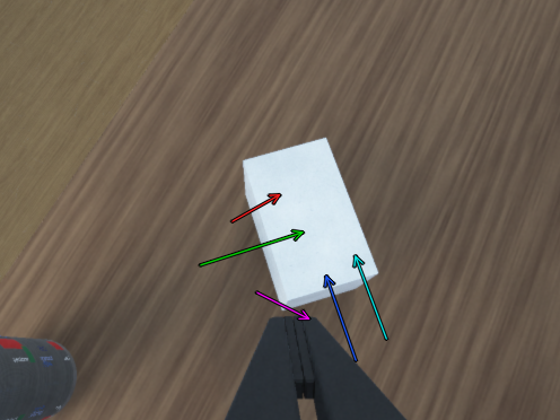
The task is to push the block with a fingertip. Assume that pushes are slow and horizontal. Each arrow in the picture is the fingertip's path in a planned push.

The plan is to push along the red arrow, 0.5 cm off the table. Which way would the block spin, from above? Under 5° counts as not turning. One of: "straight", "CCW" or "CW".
CW
